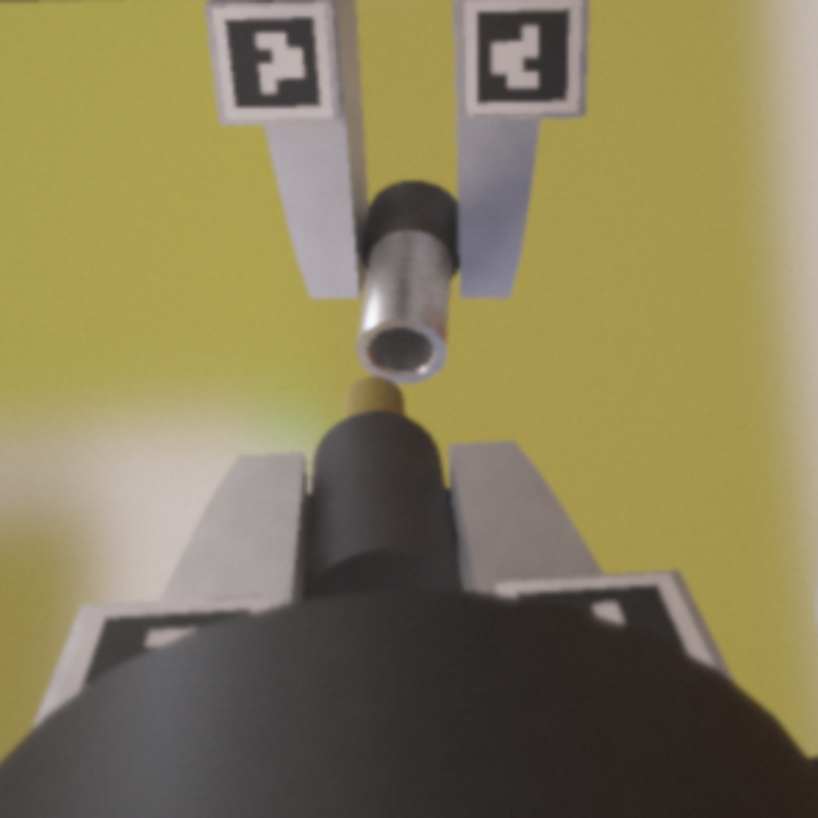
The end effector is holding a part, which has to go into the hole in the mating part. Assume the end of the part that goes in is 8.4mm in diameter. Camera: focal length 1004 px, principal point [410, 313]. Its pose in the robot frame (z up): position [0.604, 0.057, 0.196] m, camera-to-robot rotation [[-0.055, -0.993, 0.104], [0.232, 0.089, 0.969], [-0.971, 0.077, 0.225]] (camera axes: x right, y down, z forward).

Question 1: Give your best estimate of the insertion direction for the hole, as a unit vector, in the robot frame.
[0.75, 0.66, 0.05]
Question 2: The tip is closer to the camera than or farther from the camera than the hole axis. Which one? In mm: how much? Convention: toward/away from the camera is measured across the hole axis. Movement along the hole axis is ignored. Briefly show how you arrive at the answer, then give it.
Tip at [374, 402], hole at [401, 352]
Gap along the axis ≈ 4.5 mm
Pushed straight in, it lands at [377, 379]
Its miss has a component of 29.2 px farther from the camera
Scale that way ≈ 4.93 px/mm
Offset = 29.2 / 4.93 = 5.9 mm
=> 5.9 mm farther
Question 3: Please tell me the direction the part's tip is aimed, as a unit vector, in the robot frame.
[0.46, 0.86, 0.23]
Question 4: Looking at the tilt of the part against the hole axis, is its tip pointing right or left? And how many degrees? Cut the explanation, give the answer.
5° left
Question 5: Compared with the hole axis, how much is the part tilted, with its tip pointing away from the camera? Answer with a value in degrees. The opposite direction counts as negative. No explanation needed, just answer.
22
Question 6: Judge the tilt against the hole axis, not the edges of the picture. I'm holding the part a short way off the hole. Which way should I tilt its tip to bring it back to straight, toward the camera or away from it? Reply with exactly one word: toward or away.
toward
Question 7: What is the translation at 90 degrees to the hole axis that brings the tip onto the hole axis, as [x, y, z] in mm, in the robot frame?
[3.3, -3.4, -4.6]
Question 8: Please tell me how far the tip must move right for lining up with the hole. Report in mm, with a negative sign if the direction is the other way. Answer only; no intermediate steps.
2.9
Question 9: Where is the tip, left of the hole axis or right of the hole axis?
Left
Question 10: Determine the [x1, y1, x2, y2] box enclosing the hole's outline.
[369, 329, 432, 374]
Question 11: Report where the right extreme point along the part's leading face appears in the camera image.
[402, 404]
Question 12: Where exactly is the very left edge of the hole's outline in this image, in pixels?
[369, 348]
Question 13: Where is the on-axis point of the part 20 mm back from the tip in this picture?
[377, 476]
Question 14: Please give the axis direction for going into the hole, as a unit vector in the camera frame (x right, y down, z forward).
[0.07, -0.68, 0.73]
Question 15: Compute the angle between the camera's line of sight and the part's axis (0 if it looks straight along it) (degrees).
26
